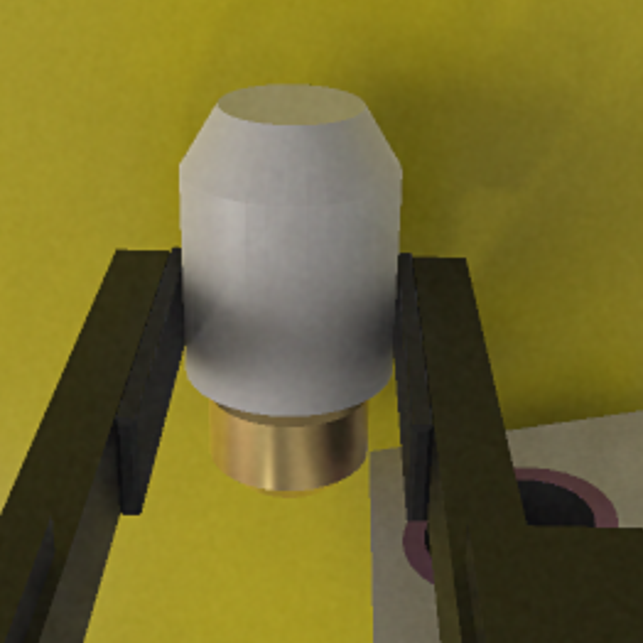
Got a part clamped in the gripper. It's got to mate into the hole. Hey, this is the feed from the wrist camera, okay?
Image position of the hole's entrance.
(508,528)
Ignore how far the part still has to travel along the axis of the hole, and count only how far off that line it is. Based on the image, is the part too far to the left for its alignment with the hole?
Yes
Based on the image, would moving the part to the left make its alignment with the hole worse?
Yes
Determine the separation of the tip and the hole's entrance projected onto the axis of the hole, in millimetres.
4.9 mm
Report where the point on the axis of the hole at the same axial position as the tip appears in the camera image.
(503,492)
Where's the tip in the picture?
(288,467)
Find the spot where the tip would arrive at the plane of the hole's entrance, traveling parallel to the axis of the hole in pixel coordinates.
(296,500)
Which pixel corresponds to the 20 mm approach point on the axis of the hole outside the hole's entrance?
(486,374)
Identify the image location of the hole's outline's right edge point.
(592,512)
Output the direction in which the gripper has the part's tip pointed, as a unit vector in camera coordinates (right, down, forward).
[-0.02, 0.90, 0.43]
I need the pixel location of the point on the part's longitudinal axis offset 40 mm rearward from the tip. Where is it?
(291,148)
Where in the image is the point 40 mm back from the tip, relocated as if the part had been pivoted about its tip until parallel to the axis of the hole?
(215,154)
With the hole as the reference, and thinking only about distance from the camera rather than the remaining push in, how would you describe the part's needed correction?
Closer to the camera
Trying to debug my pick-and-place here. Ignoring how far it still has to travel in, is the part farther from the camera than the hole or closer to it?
Farther
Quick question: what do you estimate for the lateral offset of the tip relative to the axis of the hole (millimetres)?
27.3 mm
